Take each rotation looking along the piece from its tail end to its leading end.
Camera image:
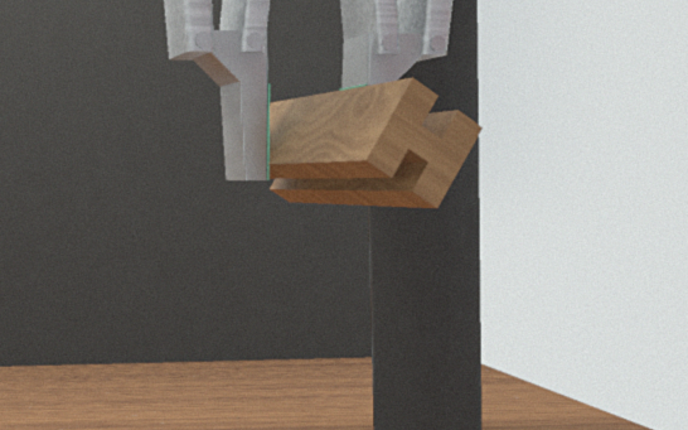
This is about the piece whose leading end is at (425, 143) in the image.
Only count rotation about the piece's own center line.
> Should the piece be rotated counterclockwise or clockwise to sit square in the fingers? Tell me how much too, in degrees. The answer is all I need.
31° clockwise
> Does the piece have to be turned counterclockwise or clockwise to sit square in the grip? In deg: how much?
31° clockwise
